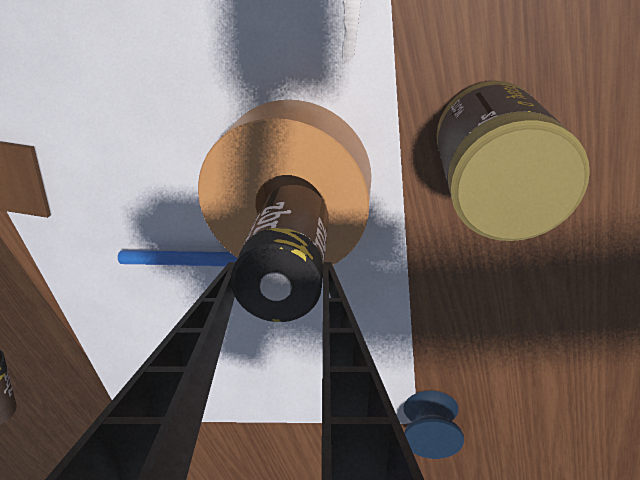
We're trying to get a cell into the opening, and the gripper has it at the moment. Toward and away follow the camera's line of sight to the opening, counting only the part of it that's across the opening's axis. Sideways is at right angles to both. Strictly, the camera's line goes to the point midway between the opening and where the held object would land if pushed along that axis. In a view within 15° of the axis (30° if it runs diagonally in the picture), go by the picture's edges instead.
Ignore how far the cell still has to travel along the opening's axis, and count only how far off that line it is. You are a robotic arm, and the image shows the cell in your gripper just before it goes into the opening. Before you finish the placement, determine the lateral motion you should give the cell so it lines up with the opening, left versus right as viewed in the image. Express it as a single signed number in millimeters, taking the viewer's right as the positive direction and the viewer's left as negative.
-3 mm
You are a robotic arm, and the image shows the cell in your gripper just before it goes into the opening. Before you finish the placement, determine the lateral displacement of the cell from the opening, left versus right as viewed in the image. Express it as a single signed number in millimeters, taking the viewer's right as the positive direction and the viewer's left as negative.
+3 mm
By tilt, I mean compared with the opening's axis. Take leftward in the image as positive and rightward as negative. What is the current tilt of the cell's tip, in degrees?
2°
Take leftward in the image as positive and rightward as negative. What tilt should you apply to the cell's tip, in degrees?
-2°
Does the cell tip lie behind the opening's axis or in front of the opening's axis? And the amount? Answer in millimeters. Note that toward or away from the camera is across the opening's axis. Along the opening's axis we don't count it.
2 mm in front
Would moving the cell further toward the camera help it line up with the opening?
No
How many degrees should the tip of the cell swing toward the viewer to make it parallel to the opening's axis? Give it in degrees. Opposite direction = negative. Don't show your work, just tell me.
+7
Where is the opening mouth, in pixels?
(289, 207)
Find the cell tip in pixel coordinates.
(294, 216)
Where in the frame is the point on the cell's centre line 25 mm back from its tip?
(286, 246)
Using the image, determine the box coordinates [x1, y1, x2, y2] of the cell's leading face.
[261, 184, 328, 247]
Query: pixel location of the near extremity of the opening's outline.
(301, 177)
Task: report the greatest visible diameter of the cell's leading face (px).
68
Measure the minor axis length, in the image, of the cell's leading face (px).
62
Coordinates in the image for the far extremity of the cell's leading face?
(283, 245)
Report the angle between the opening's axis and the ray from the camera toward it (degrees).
29
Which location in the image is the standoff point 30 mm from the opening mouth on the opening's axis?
(273, 246)
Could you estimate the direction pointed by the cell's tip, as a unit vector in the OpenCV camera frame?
[0.05, -0.44, 0.90]
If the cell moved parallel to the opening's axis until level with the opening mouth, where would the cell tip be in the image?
(298, 205)
